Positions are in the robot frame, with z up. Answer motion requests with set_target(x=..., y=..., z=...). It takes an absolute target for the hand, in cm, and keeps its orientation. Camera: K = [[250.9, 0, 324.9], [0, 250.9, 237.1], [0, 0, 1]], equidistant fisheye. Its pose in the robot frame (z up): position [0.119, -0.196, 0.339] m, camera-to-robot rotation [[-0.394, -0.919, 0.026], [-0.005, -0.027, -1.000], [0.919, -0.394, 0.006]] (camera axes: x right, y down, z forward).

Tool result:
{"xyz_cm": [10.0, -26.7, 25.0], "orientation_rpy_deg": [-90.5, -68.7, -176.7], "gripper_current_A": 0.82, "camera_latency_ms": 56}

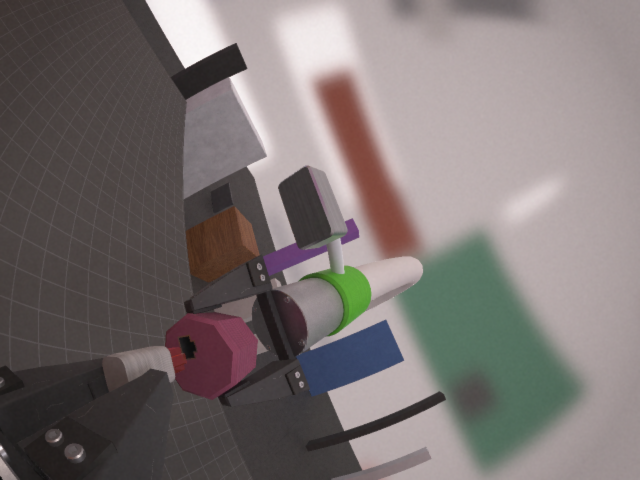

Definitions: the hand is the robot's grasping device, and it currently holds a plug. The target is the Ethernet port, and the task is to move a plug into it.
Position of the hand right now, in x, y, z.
[10.0, -26.7, 25.0]
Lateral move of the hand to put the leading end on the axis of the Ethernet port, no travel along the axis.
set_target(x=10.4, y=-26.8, z=25.0)
